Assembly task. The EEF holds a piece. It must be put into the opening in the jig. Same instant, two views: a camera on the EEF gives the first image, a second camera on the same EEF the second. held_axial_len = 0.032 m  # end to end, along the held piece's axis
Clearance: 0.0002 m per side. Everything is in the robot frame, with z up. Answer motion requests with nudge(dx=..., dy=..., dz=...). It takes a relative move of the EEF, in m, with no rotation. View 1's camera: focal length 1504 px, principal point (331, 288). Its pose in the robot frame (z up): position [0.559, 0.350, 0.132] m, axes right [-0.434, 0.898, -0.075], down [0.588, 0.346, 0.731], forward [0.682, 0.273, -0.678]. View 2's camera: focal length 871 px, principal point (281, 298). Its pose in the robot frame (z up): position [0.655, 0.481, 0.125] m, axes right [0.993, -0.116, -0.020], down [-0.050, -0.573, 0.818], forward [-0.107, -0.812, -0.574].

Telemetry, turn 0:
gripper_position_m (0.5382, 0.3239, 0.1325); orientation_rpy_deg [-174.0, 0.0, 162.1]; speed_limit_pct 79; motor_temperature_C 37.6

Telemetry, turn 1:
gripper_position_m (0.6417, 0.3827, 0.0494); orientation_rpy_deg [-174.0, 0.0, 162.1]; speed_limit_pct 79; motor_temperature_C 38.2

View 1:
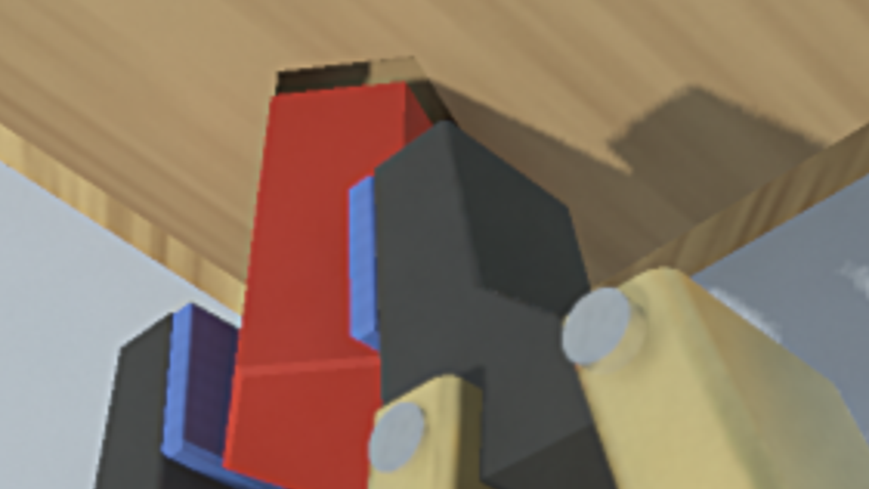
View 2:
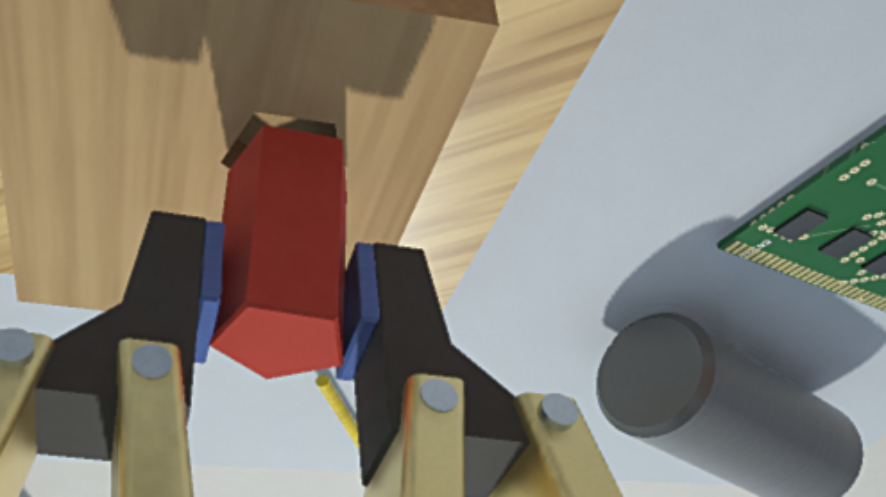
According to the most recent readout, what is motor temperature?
38.2 C
